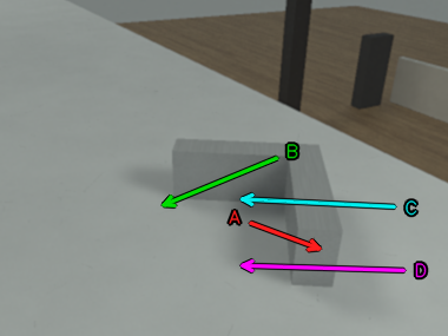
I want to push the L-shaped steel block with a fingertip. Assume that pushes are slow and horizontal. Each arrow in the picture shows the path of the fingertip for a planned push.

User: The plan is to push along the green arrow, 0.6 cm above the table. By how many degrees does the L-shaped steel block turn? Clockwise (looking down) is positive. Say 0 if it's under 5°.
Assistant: -36
